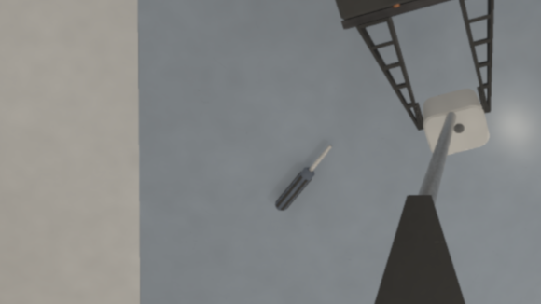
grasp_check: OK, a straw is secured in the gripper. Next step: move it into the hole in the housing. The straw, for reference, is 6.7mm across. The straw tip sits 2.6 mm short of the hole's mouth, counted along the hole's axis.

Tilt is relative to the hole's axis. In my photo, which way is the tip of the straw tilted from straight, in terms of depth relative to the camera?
Away from the camera
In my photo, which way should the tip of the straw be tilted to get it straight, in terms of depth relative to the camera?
Toward the camera
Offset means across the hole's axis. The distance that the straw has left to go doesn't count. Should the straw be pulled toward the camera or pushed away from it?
pushed
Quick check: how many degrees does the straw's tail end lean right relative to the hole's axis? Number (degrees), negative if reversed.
-6.5
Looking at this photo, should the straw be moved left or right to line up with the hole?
It should be moved right.
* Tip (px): x=451, y=116
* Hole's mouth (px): x=458, y=128
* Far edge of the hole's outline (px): x=460, y=133
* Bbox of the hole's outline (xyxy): [453, 123, 464, 133]
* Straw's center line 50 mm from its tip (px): x=444, y=138
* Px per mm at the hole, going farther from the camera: 1.3
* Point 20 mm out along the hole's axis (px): x=462, y=141
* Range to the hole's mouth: 25.0 cm
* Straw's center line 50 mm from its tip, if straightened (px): x=459, y=152
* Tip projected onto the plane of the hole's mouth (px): x=451, y=115
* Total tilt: 13.4 degrees
